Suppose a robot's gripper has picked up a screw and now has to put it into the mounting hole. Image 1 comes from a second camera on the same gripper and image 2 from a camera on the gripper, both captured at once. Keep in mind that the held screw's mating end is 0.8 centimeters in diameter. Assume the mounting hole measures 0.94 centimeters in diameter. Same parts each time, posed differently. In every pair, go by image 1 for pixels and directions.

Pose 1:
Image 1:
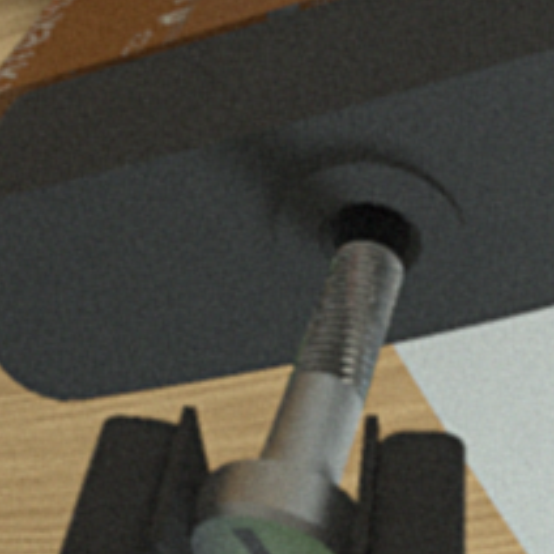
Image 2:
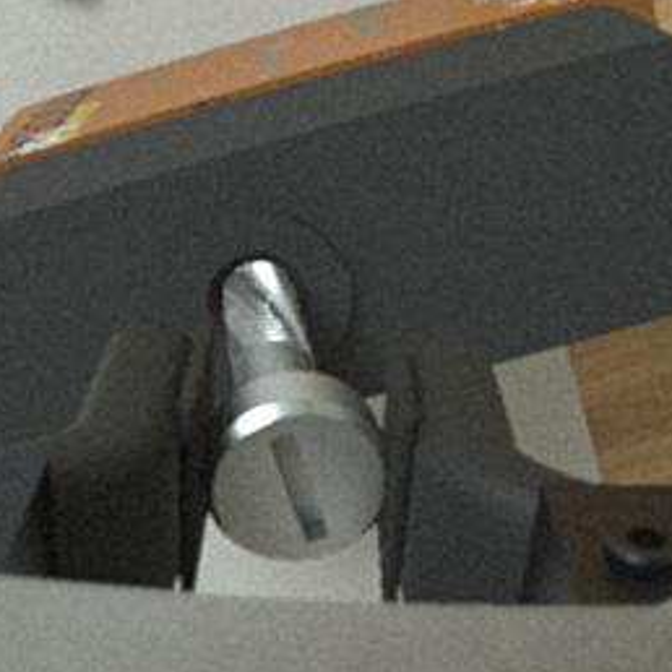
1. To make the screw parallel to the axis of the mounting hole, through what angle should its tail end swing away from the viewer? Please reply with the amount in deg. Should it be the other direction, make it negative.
-1

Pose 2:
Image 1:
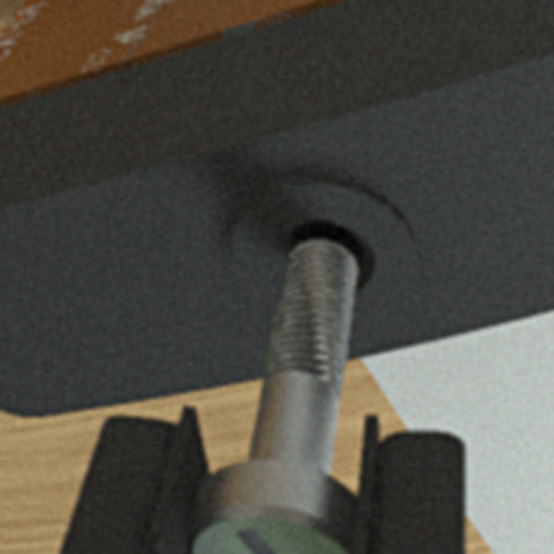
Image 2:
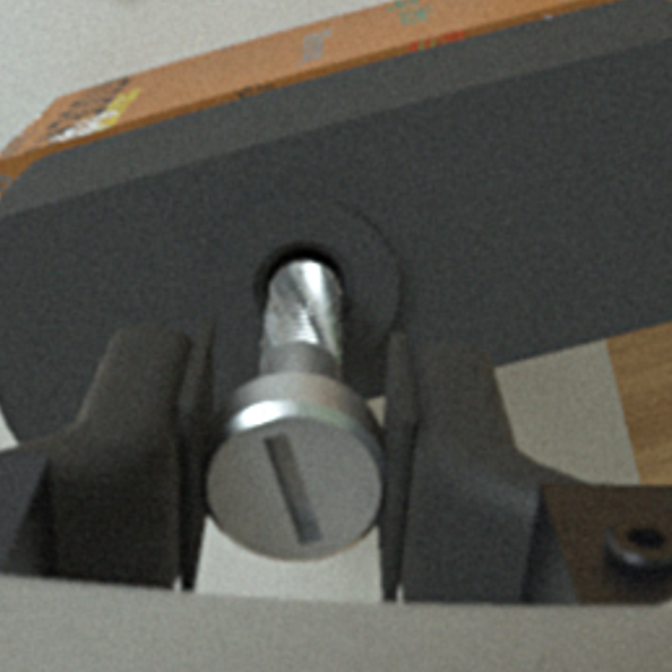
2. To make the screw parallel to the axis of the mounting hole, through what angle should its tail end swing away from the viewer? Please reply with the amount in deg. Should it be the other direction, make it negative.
0
